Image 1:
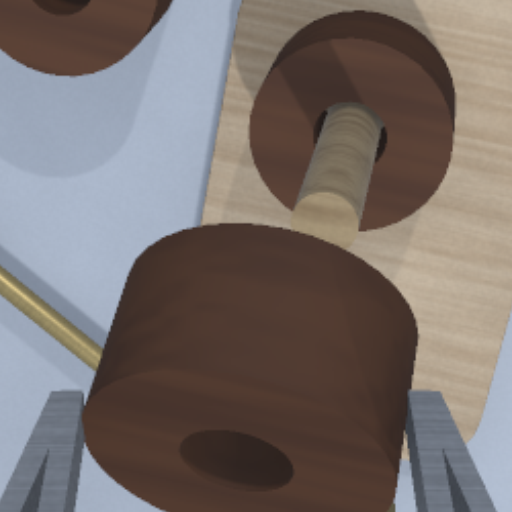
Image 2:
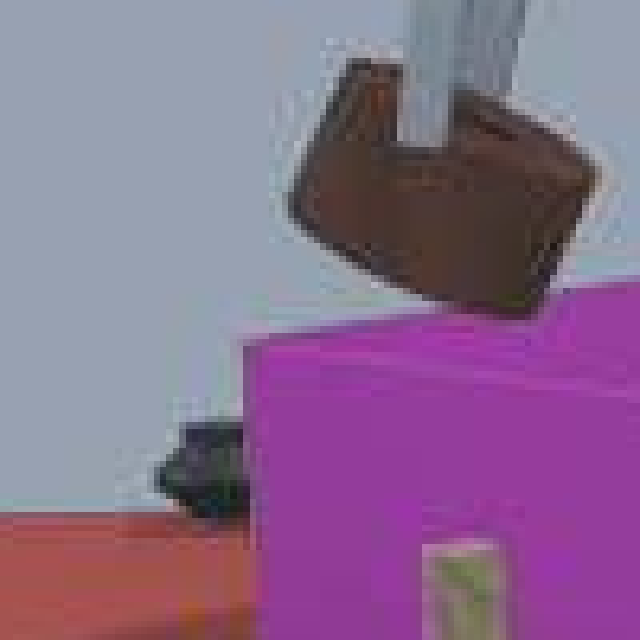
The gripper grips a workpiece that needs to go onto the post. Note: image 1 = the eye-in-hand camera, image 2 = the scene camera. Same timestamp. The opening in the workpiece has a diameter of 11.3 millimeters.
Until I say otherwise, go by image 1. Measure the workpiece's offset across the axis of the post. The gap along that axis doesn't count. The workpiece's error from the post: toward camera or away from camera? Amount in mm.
Toward camera, 2.8 mm.
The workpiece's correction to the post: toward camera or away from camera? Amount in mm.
Away from camera, 2.8 mm.
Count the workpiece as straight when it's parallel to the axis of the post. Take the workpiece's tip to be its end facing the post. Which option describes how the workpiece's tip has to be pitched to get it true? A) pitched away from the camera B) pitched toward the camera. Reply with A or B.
A
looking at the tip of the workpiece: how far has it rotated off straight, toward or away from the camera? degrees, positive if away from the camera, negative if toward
-27°
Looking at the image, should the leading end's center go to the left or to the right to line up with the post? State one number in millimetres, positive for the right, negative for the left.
2.8
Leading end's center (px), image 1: [270, 316]
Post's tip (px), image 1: [324, 224]
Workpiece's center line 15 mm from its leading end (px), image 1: [240, 441]
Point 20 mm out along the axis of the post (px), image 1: [305, 292]
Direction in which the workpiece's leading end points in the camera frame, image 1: [0.21, -0.72, 0.67]
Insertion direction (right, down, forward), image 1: [0.17, -0.32, 0.93]
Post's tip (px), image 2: [460, 548]
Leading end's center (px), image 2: [411, 257]
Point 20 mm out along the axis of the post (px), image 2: [450, 370]
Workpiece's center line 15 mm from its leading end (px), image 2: [464, 137]
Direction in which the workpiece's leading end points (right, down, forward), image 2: [-0.40, 0.91, 0.10]
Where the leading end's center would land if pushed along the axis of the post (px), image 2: [428, 552]
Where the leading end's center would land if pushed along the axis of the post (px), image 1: [309, 198]
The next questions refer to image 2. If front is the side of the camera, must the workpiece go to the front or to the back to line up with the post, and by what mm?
To the back, 1.4 mm.
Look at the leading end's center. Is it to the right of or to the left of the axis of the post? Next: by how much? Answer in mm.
Left, 3.7 mm
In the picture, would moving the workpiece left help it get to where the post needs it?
No
